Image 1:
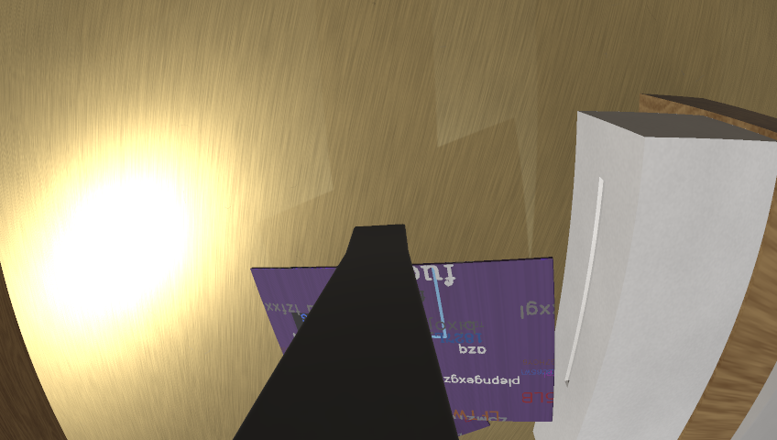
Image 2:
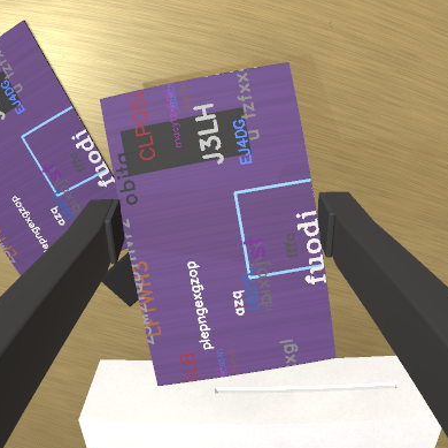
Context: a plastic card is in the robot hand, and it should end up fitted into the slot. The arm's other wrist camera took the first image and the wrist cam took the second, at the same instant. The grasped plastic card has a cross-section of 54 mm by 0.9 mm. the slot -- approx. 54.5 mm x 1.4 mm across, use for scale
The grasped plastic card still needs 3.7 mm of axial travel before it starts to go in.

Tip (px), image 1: [554, 351]
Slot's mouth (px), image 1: [585, 297]
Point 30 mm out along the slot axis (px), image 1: [456, 310]
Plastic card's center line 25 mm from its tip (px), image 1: [460, 352]
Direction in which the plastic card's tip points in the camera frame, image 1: [0.92, -0.07, -0.39]
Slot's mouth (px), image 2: [308, 388]
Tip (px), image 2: [246, 373]
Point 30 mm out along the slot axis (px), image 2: [315, 303]
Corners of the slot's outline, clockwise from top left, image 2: [220, 388], [393, 383], [394, 386], [220, 392]
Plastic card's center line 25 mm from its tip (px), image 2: [232, 292]
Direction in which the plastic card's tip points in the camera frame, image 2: [0.18, 0.97, 0.15]
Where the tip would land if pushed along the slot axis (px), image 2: [246, 382]
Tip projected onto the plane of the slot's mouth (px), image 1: [568, 349]
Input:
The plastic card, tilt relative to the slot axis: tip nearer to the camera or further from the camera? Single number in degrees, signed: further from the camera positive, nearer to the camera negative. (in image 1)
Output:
-19
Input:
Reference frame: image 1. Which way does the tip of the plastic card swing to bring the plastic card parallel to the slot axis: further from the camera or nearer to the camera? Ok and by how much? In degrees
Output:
19° further
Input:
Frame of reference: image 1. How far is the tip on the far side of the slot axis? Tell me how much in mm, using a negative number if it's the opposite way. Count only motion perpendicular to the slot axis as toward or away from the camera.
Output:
14.5
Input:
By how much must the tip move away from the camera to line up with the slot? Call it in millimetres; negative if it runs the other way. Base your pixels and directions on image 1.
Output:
-14.5
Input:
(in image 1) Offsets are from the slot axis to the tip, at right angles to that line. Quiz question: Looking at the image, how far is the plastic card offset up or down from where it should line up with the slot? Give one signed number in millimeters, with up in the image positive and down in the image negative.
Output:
-12.0 mm
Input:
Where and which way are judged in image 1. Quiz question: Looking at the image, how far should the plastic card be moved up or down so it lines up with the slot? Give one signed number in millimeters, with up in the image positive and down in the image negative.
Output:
+12.0 mm
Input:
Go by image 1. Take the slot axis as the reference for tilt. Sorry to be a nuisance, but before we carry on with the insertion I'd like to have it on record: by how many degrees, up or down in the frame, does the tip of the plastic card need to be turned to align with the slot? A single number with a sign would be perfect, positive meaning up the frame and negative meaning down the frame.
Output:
+5°
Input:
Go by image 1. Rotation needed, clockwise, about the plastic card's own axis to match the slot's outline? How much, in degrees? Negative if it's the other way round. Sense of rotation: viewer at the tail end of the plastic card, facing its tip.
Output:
3
